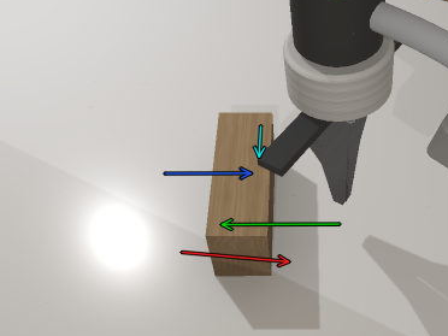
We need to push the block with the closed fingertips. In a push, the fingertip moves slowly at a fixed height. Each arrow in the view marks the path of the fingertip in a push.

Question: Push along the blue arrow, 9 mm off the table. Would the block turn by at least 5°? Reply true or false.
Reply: true

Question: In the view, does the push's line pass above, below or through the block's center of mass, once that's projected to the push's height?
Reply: Above it

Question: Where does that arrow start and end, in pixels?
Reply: From (165, 173) to (250, 173)
